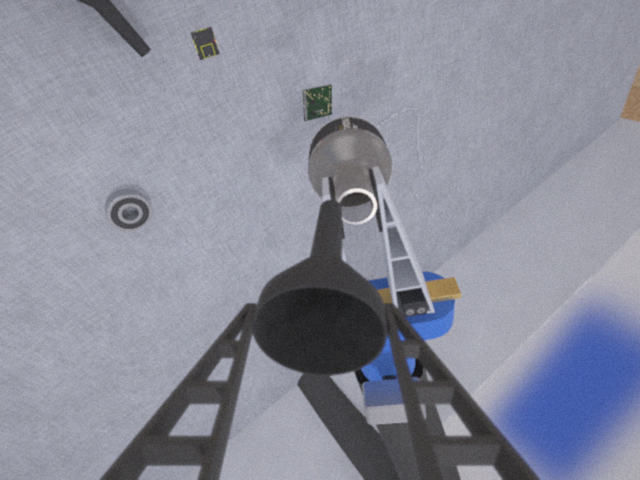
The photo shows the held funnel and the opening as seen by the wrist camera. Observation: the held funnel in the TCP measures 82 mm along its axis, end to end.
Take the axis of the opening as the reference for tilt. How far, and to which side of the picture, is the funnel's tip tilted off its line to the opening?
4° to the right

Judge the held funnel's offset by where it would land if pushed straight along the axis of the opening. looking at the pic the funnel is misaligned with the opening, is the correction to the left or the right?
to the right

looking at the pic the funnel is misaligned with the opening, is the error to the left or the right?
to the left

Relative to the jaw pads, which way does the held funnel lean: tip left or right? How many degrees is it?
right, 4°

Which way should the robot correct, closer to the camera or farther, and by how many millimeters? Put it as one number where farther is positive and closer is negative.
+5 mm

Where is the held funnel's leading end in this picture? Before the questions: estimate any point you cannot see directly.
(330, 209)

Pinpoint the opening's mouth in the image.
(356, 207)

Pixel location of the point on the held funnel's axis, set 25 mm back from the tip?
(328, 236)

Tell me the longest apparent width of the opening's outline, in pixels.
35 px

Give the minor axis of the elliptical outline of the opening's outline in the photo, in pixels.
30 px

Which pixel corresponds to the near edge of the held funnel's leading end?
(329, 199)

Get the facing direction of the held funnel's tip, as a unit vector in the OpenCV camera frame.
[0.07, -0.58, 0.81]

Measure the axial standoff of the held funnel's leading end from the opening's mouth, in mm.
7 mm

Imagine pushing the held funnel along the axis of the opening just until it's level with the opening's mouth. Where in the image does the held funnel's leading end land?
(330, 202)
